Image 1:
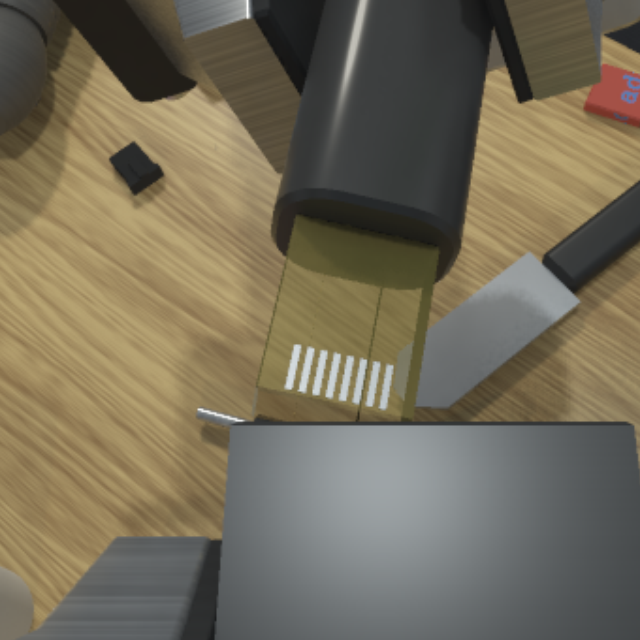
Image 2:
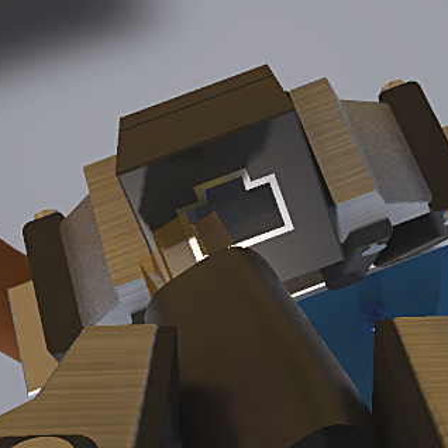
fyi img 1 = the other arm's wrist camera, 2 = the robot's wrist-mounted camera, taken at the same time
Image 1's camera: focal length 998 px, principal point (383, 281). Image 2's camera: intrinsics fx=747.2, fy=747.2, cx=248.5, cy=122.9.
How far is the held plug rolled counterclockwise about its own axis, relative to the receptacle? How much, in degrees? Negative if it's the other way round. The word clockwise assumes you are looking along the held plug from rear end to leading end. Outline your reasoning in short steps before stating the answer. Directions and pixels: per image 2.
Across its leading end, its midline runs from (151, 278) to (226, 229)
Matched to the receptacle, that would run from (148, 272) to (229, 235)
So it's rolled about 10° counterclockwise
Answer: 10
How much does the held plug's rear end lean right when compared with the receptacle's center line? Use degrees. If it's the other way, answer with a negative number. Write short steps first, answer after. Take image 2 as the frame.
Leading end at (189, 253)
30 mm back along its center line: (256, 389)
If it were straight, that would be at (208, 411)
The difference has a component of 50.7 px right
At about 10.74 px/mm, that's 50.7 / 10.74 = 4.7 mm
Its rear end leans asin(4.7 / 30) = 9° that way, so its leading end points left
Answer: 9
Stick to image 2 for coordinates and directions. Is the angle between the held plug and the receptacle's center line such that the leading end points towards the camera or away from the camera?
away
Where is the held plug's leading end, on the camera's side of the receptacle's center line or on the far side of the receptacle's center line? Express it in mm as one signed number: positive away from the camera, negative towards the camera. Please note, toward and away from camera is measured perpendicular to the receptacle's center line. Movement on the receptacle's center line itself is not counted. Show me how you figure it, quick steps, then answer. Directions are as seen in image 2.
Image 2: leading end at (189, 253), receptacle at (235, 219)
Image 1: leading end at (328, 419), receptacle at (424, 475)
Let g be the gap along the axis, d the offset away from image 2's camera, and s the offset to the right in image 2
s ≈ -7.0 mm
In image 2 it looks 2.7 mm out along the axis: 0.46 g + 0.89 d + 0.07 s = 2.7
In image 1 it looks 4.2 mm out along the axis: 0.96 g + 0.28 d + 0.04 s = 4.2
Solving: g = 4.3 mm, d = 1.4 mm
Answer: 1.4
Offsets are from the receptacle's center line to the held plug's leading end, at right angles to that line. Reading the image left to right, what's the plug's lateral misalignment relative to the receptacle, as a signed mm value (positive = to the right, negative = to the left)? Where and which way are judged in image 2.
-7.0 mm
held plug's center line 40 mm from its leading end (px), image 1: (408, 16)
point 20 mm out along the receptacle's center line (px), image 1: (420, 237)
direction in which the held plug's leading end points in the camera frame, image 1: [-0.16, 0.88, -0.45]
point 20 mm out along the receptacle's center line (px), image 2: (257, 299)
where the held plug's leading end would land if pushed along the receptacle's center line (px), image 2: (187, 238)
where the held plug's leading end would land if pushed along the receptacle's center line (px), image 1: (327, 474)
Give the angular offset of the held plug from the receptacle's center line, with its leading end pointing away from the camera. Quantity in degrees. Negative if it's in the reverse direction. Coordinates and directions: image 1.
0
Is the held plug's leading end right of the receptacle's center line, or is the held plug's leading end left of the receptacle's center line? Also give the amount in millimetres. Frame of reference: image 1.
left, 7.1 mm
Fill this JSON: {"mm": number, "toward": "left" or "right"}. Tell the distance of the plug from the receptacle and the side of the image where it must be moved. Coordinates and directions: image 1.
{"mm": 7.1, "toward": "right"}
